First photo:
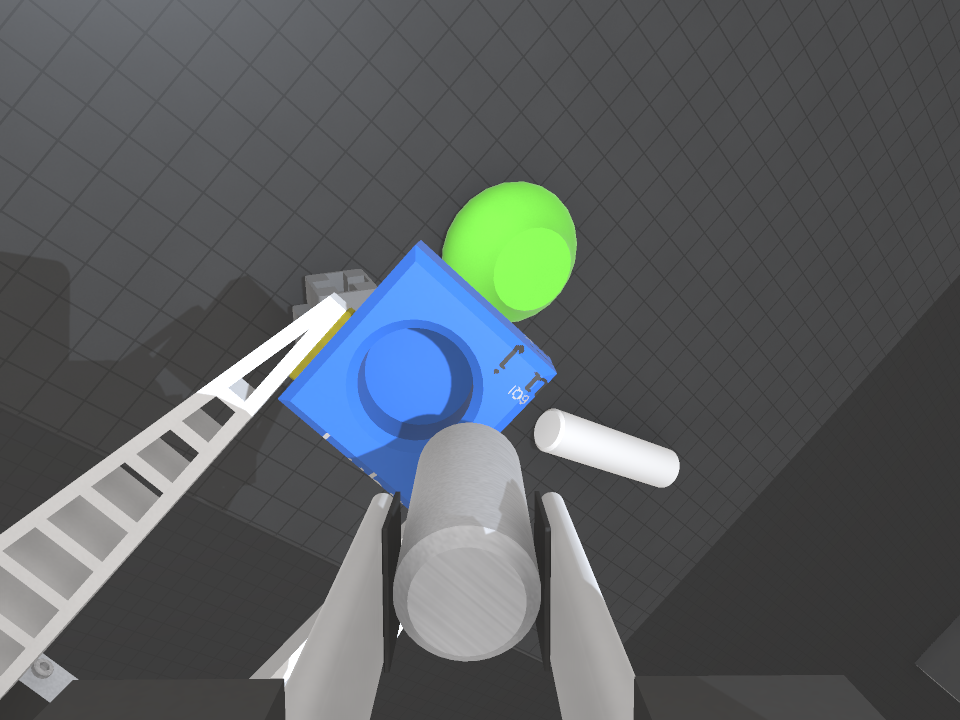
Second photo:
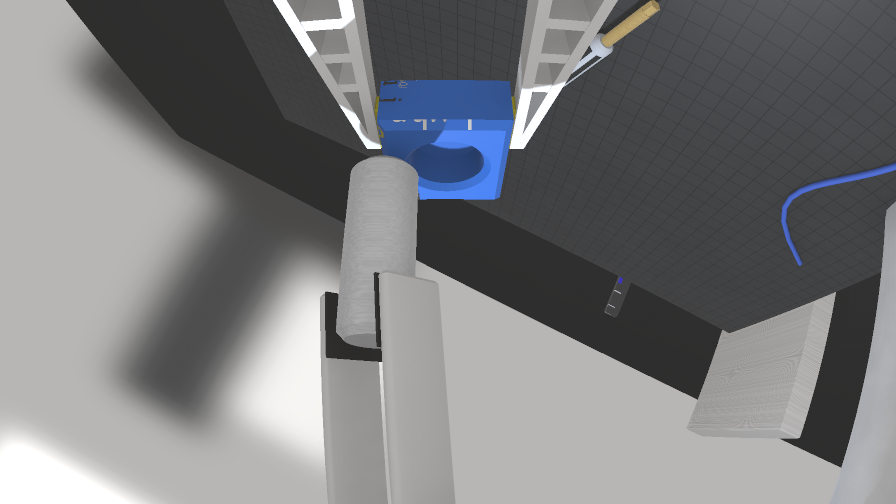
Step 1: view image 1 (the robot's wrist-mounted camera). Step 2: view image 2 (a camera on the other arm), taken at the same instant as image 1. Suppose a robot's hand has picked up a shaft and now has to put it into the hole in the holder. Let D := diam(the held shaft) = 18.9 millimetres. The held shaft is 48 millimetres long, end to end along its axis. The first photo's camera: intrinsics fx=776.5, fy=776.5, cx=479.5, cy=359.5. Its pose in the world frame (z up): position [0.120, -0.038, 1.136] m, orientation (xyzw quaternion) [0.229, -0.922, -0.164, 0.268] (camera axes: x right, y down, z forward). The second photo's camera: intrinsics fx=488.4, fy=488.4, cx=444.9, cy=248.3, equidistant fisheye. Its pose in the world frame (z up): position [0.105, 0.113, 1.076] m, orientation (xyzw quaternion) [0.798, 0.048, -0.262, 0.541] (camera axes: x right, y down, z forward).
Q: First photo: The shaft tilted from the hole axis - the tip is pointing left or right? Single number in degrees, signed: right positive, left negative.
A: 0
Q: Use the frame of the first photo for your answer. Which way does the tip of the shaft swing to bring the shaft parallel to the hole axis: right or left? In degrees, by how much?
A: 0 deg
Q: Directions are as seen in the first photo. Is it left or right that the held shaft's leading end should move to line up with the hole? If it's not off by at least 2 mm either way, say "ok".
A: Left
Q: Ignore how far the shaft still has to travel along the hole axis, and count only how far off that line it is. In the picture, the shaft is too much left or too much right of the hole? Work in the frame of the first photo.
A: Too much right
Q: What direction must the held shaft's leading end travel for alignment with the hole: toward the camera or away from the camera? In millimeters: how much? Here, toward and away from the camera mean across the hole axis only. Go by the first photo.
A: Toward, 13.0 mm
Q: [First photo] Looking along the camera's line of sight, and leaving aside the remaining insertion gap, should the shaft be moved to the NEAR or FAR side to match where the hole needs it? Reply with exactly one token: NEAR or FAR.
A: NEAR
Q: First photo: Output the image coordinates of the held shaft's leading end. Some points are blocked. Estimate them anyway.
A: x=469, y=468
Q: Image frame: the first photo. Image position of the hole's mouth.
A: x=414, y=387
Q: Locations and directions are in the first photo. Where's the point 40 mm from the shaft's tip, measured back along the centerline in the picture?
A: x=467, y=571
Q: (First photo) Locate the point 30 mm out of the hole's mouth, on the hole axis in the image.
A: x=399, y=437
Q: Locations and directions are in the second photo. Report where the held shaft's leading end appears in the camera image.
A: x=384, y=170
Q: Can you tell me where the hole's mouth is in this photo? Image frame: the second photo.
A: x=446, y=168
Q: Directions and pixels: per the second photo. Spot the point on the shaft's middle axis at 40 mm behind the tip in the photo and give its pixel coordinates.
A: x=376, y=308
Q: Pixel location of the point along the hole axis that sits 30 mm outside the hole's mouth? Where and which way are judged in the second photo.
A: x=446, y=264
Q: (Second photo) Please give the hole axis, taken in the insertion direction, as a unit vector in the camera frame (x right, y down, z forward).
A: [0.00, -0.91, 0.42]
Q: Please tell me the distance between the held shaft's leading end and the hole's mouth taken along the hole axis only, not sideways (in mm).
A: 3.4 mm
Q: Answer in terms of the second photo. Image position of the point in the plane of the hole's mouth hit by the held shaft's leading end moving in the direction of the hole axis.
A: x=385, y=160
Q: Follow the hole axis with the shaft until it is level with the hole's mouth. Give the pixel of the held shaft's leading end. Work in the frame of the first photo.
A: x=469, y=462
